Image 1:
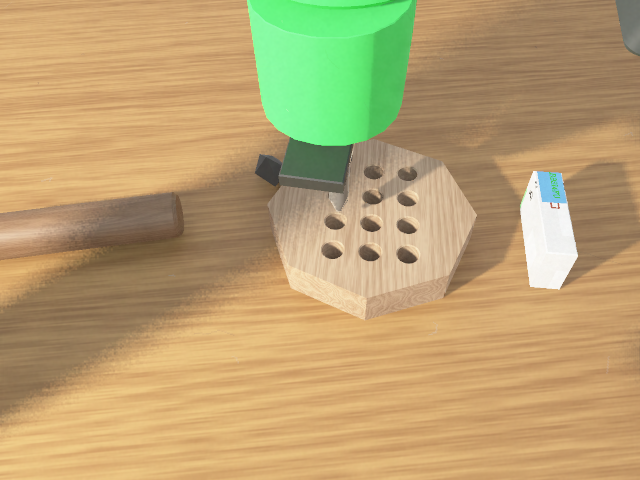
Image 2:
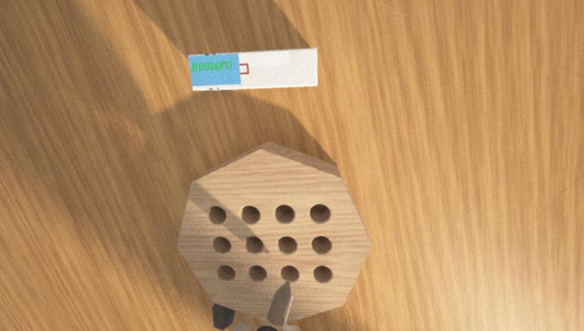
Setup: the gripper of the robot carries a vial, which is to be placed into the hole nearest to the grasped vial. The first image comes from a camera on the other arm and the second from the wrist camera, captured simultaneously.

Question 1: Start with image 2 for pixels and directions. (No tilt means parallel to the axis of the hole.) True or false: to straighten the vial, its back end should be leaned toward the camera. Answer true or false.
true
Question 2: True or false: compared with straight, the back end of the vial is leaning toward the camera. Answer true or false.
false
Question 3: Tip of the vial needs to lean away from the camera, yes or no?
Yes
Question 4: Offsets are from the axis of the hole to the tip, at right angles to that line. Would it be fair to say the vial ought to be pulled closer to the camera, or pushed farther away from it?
pushed
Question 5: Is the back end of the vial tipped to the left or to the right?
left
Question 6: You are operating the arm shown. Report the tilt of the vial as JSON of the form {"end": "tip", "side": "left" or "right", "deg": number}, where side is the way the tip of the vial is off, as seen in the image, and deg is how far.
{"end": "tip", "side": "right", "deg": 7}
